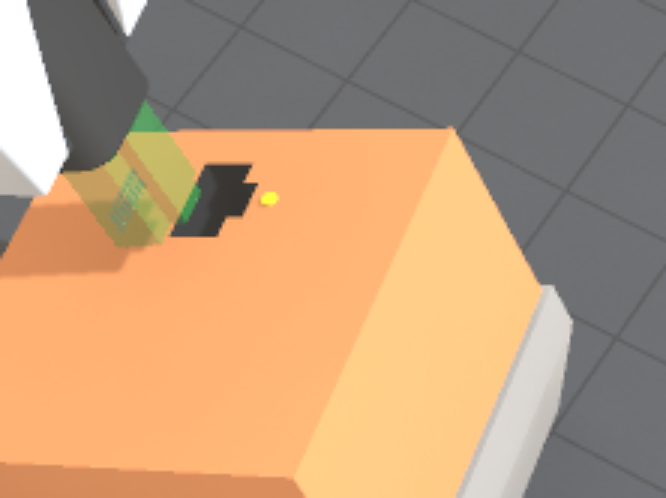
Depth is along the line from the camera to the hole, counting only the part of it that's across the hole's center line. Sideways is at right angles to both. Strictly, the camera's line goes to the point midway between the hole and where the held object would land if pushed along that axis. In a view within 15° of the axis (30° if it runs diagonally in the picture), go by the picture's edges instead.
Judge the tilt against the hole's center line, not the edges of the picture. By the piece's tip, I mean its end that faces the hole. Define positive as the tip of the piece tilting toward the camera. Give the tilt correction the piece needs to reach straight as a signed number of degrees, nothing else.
-3

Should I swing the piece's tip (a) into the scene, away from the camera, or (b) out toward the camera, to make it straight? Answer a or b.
a

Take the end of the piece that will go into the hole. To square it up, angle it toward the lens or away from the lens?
Away from the lens

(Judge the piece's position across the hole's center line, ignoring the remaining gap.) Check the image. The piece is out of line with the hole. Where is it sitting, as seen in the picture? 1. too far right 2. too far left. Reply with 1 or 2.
2

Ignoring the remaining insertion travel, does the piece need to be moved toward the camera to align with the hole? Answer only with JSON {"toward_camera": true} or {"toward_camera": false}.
{"toward_camera": false}

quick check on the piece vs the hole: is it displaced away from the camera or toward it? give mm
toward the camera, 1.2 mm

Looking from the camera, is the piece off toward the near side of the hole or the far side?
Near side

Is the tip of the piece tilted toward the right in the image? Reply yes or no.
yes
